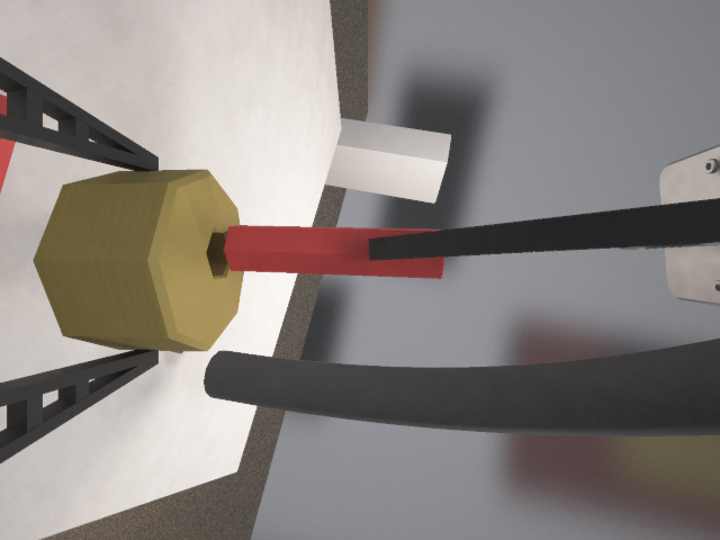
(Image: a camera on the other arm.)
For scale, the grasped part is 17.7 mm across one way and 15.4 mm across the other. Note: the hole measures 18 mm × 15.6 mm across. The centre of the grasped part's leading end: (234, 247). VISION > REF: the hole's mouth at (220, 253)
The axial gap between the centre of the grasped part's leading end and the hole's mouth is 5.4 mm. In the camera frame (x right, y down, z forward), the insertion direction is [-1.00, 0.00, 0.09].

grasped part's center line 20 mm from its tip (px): (289, 249)
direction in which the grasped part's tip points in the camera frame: [-0.99, -0.03, 0.12]
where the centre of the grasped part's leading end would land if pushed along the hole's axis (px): (220, 247)
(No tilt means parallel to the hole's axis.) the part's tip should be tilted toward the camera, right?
yes
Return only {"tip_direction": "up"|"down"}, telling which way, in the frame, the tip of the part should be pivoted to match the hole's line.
{"tip_direction": "down"}
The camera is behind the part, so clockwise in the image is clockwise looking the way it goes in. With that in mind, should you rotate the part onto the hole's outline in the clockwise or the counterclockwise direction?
Rotate it in the clockwise direction.
